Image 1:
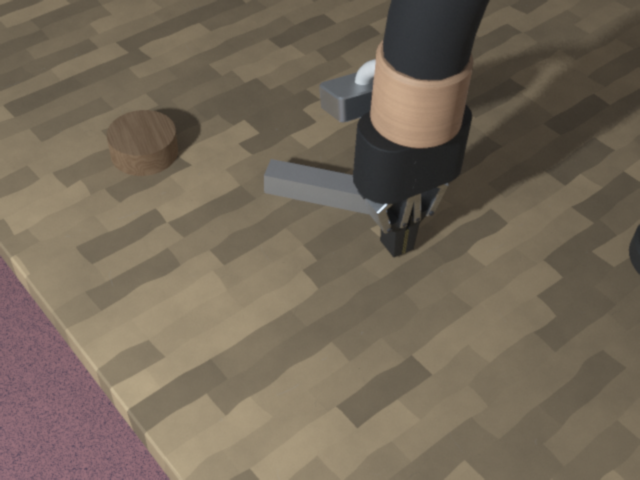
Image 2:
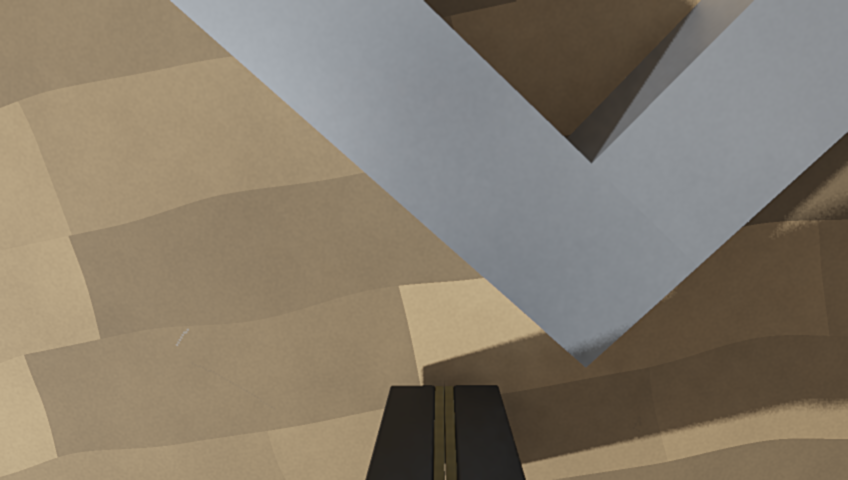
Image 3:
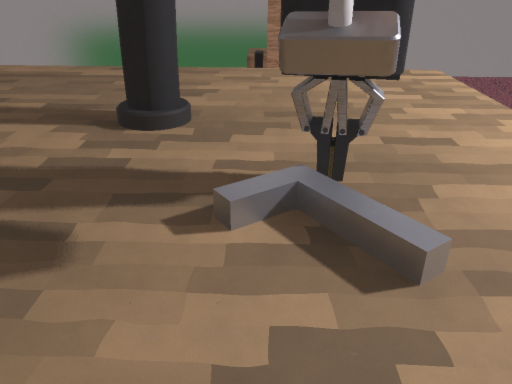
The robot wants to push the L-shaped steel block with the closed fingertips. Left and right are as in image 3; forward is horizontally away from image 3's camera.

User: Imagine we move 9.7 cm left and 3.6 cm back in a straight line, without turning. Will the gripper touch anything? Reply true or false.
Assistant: true
